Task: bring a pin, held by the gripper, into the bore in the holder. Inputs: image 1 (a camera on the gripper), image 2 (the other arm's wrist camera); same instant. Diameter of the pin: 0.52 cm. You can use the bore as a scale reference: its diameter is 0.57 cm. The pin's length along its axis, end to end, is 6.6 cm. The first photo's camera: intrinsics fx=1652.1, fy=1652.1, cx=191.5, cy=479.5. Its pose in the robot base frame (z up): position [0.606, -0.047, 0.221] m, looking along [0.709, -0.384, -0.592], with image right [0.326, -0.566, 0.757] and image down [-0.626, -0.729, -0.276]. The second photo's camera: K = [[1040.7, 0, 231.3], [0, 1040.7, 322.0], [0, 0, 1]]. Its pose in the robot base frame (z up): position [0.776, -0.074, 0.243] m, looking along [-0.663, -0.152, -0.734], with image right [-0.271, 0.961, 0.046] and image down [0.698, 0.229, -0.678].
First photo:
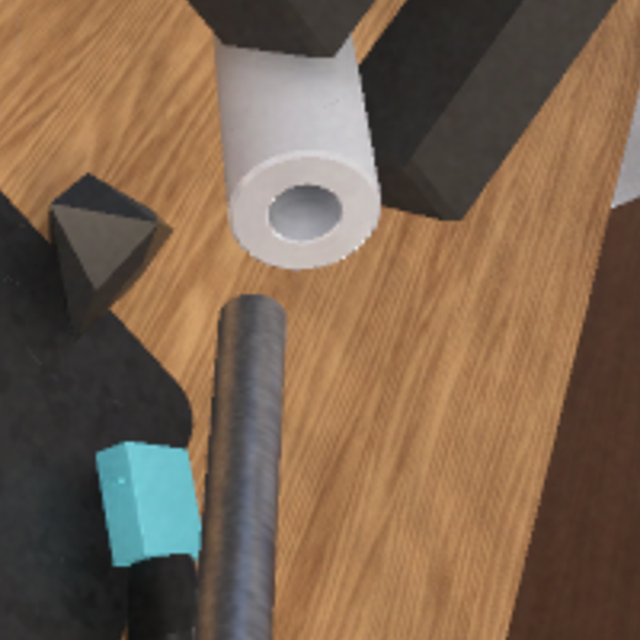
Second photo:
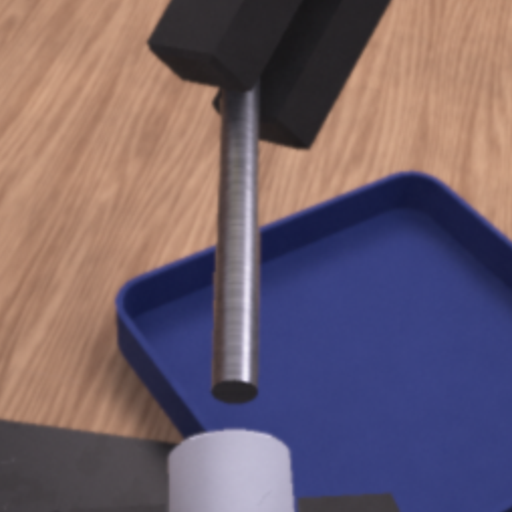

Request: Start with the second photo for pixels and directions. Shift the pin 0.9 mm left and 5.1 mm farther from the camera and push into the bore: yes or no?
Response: No. That move goes the wrong way. Swing the pin's rear end 3.5° left and 4.9° closer to the camera, pivoting on its tip. Move the pin 0.9 mm left and 5.1 mm closer to the camera. Then push it straight in.
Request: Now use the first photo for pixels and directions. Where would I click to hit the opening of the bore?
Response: (304, 215)
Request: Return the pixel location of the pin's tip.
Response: (252, 319)
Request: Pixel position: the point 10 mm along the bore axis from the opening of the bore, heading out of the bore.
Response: (315, 300)
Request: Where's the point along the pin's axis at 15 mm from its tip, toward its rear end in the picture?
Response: (243, 465)
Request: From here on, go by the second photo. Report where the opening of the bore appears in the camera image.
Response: (228, 454)
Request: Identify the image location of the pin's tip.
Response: (234, 392)
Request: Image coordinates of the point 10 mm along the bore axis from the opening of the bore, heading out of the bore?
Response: (224, 367)
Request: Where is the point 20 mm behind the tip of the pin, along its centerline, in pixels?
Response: (237, 251)
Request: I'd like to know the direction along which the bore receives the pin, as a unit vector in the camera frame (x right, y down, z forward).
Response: [0.05, 0.86, -0.51]
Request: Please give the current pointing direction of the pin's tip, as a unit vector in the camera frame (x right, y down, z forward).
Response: [-0.02, 0.82, -0.58]
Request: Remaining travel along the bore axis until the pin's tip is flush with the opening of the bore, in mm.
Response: 9.5 mm
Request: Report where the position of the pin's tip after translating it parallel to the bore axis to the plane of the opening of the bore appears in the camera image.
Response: (238, 472)
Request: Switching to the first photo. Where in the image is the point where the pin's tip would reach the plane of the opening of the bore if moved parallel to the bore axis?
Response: (245, 237)
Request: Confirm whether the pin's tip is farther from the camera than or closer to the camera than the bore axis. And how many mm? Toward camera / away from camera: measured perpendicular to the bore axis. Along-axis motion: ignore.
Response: 1.6 mm farther
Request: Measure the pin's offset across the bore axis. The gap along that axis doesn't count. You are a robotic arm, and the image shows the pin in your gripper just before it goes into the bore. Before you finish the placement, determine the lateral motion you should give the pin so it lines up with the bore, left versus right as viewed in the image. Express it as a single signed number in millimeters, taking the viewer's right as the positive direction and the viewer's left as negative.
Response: +4.9 mm
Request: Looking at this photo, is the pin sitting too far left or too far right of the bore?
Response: It's sitting too far left.
